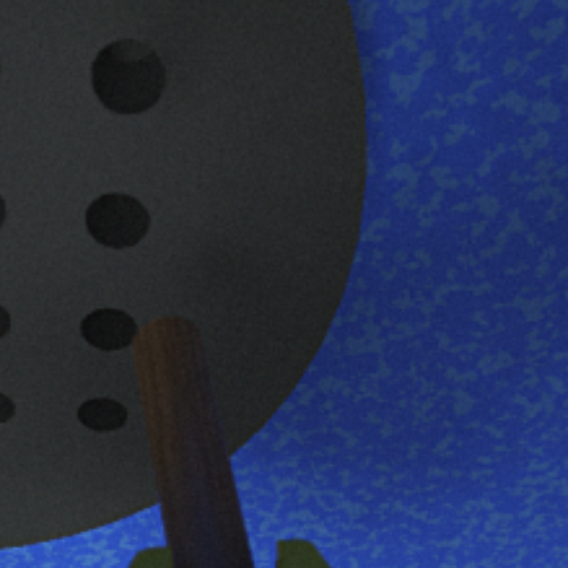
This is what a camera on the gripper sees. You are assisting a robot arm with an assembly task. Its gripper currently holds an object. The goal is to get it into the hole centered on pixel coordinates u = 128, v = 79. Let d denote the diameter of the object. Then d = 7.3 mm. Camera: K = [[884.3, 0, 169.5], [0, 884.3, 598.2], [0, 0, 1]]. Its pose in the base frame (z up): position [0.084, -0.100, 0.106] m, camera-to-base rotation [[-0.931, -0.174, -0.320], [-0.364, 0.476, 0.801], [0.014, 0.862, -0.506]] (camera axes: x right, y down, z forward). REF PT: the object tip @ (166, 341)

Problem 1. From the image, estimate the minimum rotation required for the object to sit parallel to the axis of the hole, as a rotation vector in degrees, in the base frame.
[-4, 7, 0]

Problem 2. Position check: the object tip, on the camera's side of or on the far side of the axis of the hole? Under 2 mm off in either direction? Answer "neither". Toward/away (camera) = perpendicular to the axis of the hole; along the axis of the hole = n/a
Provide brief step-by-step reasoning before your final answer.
Tip at (166, 341), hole at (128, 79)
Gap along the axis ≈ 24.3 mm
Pushed straight in, it lands at (164, 194)
Its miss has a component of 113.8 px away from the camera
Scale that way ≈ 8.56 px/mm
Offset = 113.8 / 8.56 = 13.3 mm
Final answer: far side

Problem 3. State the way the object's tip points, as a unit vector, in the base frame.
[0.11, 0.06, -0.99]

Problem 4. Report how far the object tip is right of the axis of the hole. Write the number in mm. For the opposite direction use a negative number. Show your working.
Tip at (166, 341), hole at (128, 79)
Gap along the axis ≈ 24.3 mm
Pushed straight in, it lands at (164, 194)
Its miss has a component of 35.6 px right
Scale that way ≈ 8.98 px/mm
Offset = 35.6 / 8.98 = 4.0 mm
Final answer: 4.0

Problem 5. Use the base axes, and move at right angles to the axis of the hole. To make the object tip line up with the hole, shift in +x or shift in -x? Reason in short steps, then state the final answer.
Move right ≈ -4.0 mm, along [-0.94, -0.34, 0.00]
Move away from the camera ≈ -13.3 mm, along [-0.34, 0.94, 0.00]
x: -4.0 × -0.94 + -13.3 × -0.34 = 8.3 mm
Final answer: +x

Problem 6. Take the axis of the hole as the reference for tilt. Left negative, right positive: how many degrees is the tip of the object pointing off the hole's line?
-7°

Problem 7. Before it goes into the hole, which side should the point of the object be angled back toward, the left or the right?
It should be angled back toward the right.

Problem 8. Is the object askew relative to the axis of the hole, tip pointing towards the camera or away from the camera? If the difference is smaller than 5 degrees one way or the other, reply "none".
none

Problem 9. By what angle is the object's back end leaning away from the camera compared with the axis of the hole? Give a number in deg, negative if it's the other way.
-1

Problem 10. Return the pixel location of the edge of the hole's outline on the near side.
(127, 41)

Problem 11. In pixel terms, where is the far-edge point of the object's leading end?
(165, 368)

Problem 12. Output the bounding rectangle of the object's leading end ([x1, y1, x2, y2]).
[131, 314, 201, 368]

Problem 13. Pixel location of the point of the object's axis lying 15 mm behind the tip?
(188, 451)

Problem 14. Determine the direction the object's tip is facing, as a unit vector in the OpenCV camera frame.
[-0.14, -0.84, 0.52]

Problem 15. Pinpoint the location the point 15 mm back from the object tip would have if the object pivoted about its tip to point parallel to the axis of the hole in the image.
(168, 454)

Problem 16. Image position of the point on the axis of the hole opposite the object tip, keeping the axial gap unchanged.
(125, 230)
